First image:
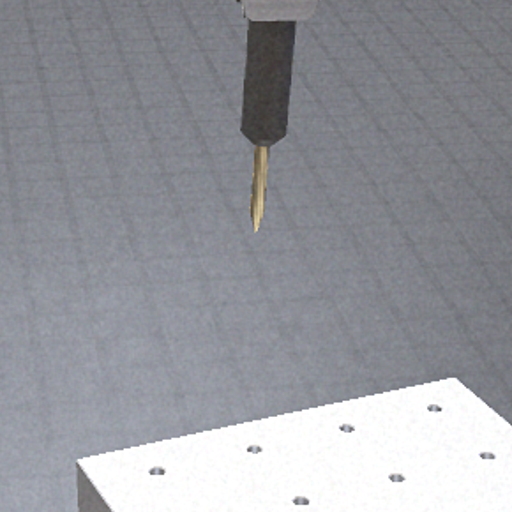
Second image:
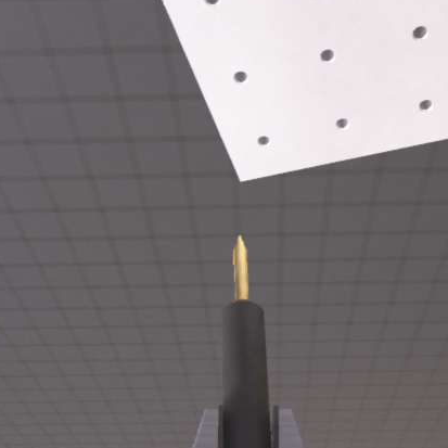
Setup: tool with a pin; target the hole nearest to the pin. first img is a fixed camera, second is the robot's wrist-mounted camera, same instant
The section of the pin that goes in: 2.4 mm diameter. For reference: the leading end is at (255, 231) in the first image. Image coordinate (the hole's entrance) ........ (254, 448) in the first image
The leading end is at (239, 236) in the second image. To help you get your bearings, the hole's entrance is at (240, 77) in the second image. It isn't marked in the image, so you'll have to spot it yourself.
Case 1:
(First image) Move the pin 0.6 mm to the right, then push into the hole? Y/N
No. Tilt the pin's tail end 3° to the left, pivoting on its leading end. Then make that move, and slide it straight in.
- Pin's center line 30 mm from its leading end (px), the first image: (269, 62)
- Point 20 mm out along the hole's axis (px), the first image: (256, 352)
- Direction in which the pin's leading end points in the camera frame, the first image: [-0.09, 0.85, 0.52]
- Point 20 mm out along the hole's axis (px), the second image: (240, 144)
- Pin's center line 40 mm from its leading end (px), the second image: (246, 425)
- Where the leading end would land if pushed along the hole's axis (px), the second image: (240, 80)
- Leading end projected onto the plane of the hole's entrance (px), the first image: (251, 448)
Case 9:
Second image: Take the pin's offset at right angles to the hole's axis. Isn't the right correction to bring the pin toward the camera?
Yes
